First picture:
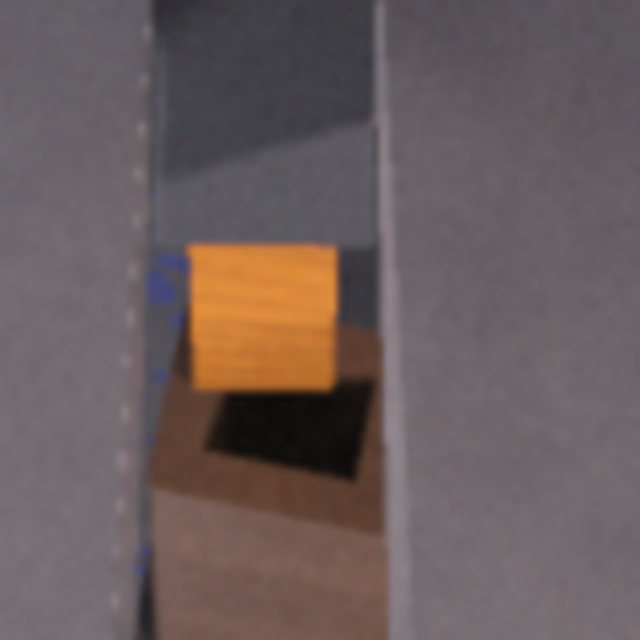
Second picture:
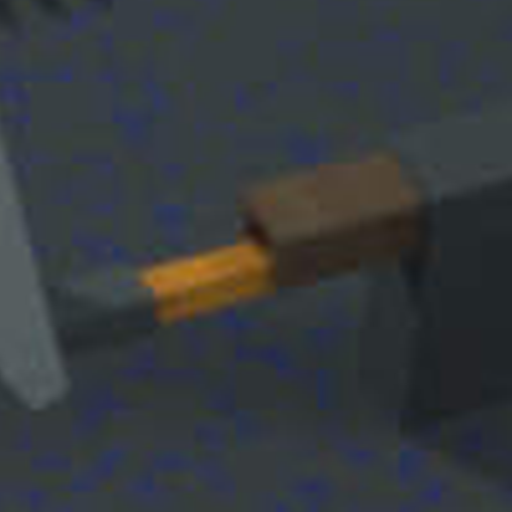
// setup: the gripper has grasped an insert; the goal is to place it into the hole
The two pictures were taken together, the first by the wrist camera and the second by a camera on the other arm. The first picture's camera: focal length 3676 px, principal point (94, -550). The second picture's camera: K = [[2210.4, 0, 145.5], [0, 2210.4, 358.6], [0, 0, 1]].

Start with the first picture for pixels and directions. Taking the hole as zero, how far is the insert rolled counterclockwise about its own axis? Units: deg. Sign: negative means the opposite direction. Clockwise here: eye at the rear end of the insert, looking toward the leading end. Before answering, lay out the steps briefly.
Across its leading end, its midline runs from (195, 347) to (331, 349)
Matched to the hole, that would run from (197, 334) to (330, 361)
So it's rolled about 11° counterclockwise
Answer: +11
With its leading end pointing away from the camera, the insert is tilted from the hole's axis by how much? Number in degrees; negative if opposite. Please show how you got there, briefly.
If it were straight, the insert would be seen about 25° from end-on
It's seen about 25° from end-on
Its rear end leans 25 - 25 = 0°
Answer: 0
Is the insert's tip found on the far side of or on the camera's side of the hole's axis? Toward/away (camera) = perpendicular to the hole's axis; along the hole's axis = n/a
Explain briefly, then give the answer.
The first picture: leading end at (263, 348), hole at (289, 414)
The second picture: leading end at (263, 266), hole at (259, 241)
Let g be the gap along the axis, d the offset away from the first picture's camera, and s the offset to the right in the first picture
s ≈ -1.1 mm
In the first picture it looks 2.6 mm out along the axis: 0.4 g + 0.92 d + 0.01 s = 2.6
In the second picture it looks 0.4 mm out along the axis: 0.94 g + 0.19 d + 0.27 s = 0.4
Solving: g = 0.2 mm, d = 2.8 mm
Answer: far side
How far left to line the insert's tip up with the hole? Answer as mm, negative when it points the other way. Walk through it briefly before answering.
Leading end at (263, 348), hole at (289, 414)
Gap along the axis ≈ 0.2 mm
Pushed straight in, it lands at (263, 349)
Its miss has a component of 27.3 px left
Scale that way ≈ 24.24 px/mm
Offset = 27.3 / 24.24 = 1.1 mm
Answer: -1.1
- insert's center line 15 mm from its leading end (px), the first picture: (263, 180)
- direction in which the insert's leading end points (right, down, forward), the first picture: [0.03, 0.62, 0.78]
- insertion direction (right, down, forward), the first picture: [0.03, 0.62, 0.78]
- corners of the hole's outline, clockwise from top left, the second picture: (249, 210), (271, 244), (269, 273), (247, 239)
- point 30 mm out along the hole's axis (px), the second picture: (20, 307)
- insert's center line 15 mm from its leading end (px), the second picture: (145, 298)
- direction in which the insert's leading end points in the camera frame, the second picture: [0.93, -0.26, 0.27]
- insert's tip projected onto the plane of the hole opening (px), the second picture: (264, 266)
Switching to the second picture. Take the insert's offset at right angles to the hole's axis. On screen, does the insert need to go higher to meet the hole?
Yes
